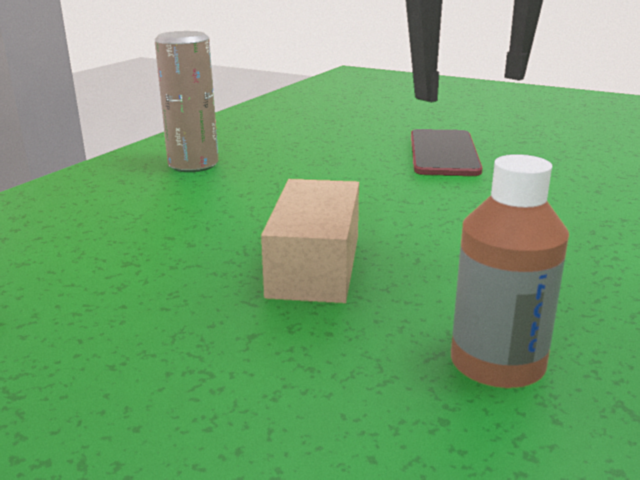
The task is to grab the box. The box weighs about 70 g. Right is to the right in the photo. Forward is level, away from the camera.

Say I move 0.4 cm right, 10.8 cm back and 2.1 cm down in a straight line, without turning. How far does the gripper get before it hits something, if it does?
All the way
